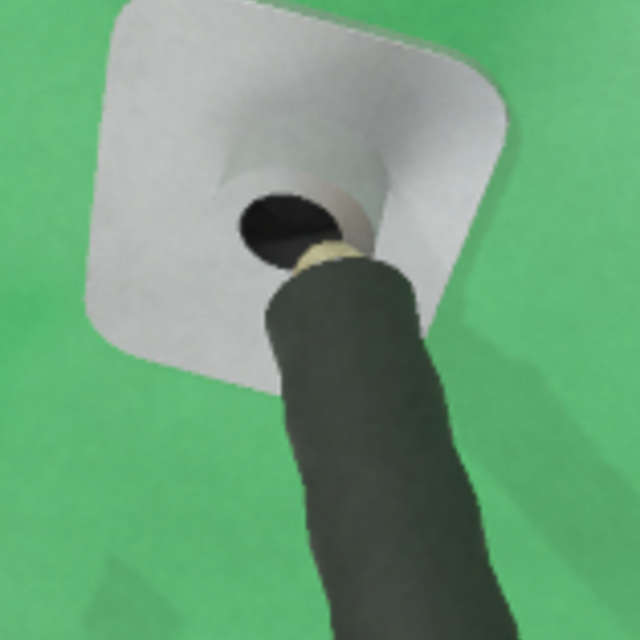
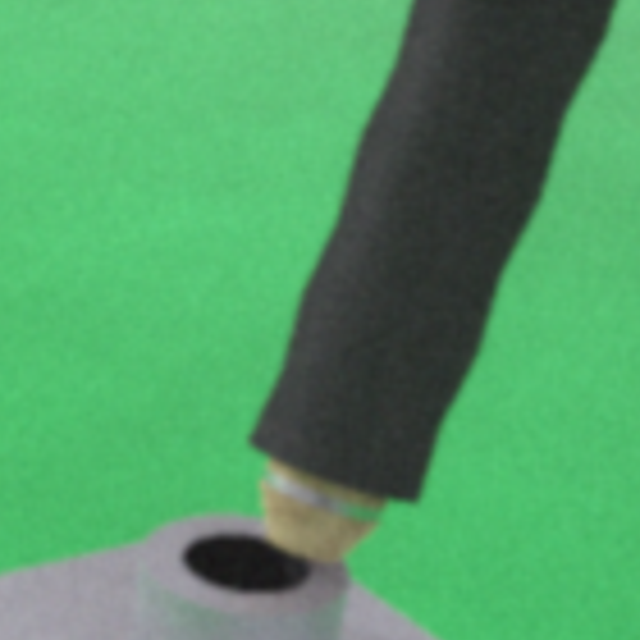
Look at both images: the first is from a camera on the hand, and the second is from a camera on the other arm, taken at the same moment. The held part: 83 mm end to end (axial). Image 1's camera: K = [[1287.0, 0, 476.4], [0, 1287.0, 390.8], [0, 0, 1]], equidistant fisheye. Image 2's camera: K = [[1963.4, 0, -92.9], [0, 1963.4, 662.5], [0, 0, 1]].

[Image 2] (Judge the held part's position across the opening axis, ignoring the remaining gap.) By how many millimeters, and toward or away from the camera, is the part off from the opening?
2 mm away from the camera.
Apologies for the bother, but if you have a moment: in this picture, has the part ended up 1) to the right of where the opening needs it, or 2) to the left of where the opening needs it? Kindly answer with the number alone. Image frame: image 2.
1
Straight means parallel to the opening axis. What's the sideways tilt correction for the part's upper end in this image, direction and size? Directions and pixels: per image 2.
Left, 11.3°
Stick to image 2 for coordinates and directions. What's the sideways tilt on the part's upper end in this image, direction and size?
Right, 11.3°
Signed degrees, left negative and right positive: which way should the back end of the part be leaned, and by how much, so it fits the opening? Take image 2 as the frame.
-11.3°
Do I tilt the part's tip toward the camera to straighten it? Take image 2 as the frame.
No.
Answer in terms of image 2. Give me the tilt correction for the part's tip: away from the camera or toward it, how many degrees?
Away from the camera, 16.8°
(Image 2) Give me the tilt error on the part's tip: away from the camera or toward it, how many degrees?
Toward the camera, 16.8°
